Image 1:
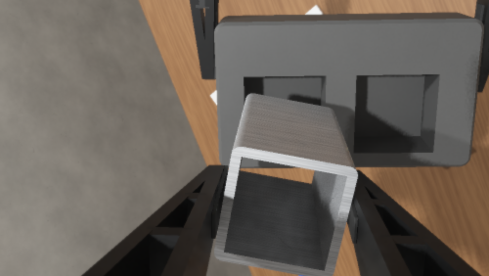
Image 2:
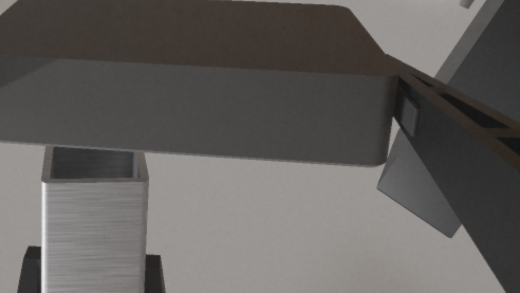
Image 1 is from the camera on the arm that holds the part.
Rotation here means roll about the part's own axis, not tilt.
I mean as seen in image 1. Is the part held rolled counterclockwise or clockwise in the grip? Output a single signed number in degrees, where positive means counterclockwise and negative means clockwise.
-9

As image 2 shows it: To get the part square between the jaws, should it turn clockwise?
yes
